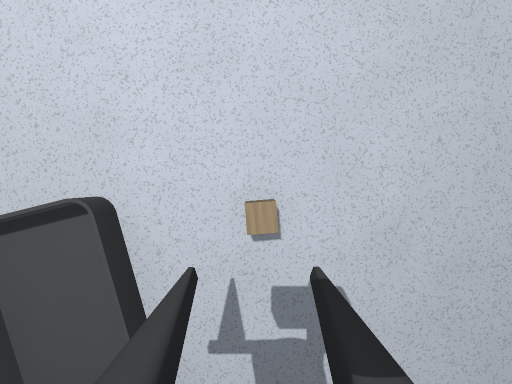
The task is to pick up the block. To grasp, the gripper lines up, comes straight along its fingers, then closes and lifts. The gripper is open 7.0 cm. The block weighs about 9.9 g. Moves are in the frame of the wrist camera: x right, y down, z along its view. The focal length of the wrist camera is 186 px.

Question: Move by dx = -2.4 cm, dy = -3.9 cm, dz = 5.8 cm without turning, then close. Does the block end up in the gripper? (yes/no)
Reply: no

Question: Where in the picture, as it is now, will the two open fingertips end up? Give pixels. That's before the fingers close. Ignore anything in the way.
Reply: [190, 202] and [266, 202]

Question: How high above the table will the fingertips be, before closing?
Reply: 0.9 cm
